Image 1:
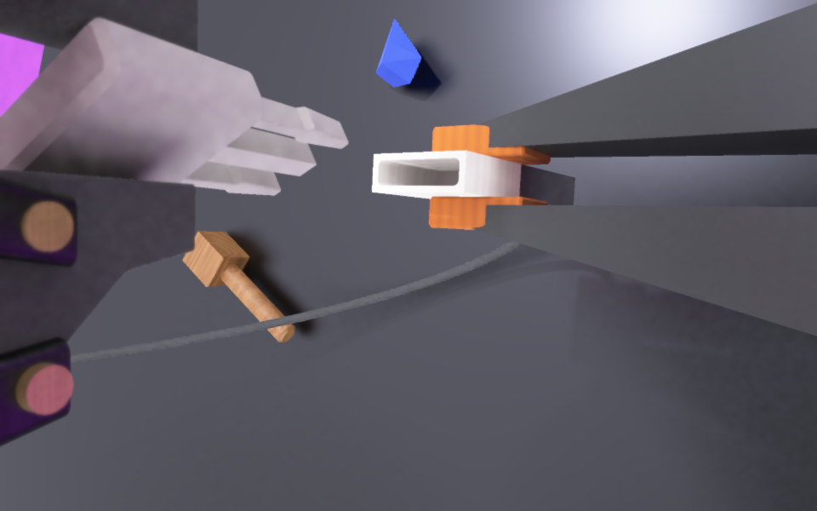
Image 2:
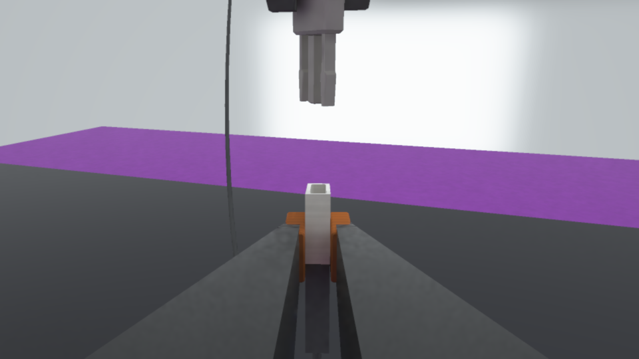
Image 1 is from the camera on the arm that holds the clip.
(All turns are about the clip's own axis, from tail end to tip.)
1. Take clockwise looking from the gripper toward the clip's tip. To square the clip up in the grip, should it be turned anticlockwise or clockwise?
Clockwise
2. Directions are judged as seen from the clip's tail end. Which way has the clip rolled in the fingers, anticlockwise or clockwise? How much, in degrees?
Anticlockwise, 30.1°
